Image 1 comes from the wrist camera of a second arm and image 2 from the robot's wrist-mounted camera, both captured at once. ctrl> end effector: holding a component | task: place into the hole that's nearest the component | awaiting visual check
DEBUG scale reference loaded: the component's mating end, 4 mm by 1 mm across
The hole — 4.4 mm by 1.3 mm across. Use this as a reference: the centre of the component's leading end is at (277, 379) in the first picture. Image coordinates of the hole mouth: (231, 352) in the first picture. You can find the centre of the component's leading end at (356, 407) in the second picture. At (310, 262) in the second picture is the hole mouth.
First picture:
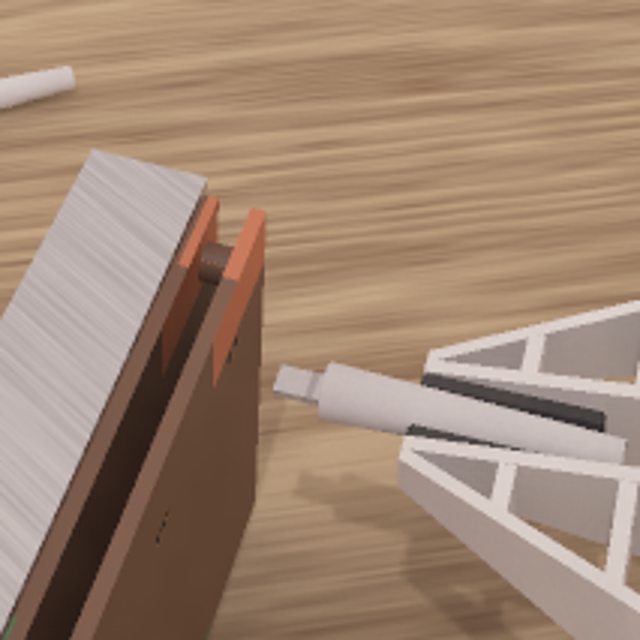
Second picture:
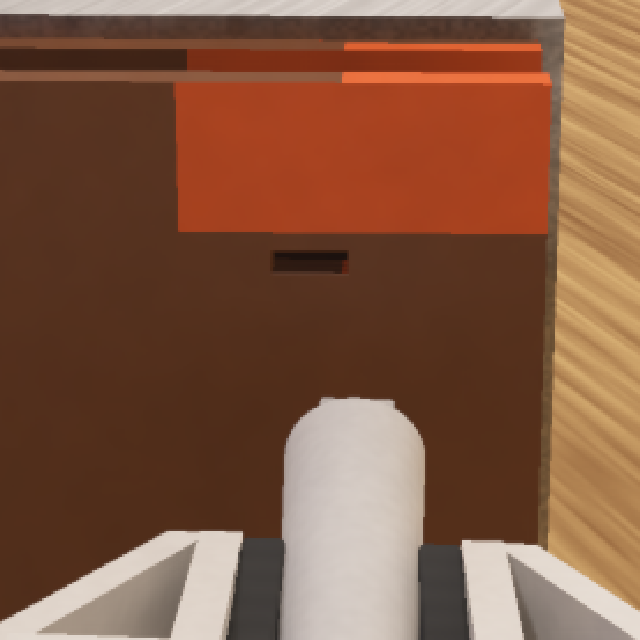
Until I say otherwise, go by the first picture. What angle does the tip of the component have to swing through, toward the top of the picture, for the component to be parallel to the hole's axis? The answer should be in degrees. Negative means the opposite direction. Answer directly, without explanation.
2.9

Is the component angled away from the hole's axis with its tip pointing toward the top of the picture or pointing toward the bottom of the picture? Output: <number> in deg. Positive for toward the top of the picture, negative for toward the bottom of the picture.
-2.9

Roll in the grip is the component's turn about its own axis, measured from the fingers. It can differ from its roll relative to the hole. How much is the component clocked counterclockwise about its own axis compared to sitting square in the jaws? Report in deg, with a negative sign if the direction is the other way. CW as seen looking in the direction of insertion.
0.0

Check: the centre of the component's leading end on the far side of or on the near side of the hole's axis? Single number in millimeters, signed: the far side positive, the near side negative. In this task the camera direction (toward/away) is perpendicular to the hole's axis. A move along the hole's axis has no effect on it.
6.7

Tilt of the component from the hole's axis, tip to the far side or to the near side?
far side

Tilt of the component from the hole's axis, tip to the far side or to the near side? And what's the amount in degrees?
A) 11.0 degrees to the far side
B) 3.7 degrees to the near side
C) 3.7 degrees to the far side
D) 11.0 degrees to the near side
C

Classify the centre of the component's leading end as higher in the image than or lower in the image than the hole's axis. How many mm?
1.6 mm lower

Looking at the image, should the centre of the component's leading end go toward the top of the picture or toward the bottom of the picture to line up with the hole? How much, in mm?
1.6 mm up
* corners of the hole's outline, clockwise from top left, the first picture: (237, 335), (237, 342), (226, 370), (226, 362)
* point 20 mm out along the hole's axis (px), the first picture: (393, 397)
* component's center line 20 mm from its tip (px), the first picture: (437, 416)
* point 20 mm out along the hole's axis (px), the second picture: (291, 443)
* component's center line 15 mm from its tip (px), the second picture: (352, 542)
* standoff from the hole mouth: 5.1 mm
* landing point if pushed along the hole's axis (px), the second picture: (358, 363)
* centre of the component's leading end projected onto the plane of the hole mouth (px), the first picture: (237, 368)
